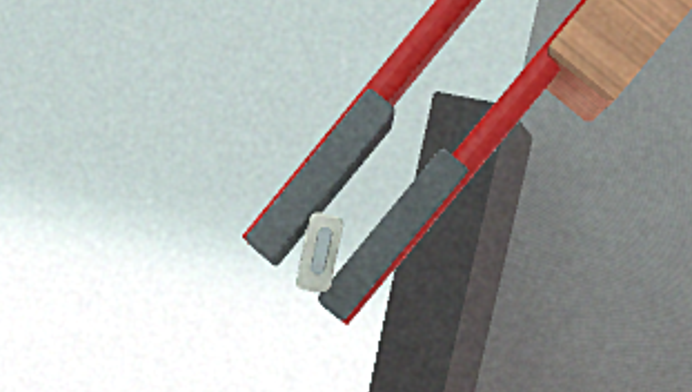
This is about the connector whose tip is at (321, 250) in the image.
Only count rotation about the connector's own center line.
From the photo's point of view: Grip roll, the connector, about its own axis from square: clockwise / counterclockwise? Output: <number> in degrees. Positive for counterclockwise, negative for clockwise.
28
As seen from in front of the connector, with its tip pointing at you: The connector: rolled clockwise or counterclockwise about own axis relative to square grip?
counterclockwise
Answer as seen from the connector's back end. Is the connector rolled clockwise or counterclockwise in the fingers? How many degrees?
28° clockwise
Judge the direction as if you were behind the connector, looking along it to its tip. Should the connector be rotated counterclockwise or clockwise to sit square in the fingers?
counterclockwise
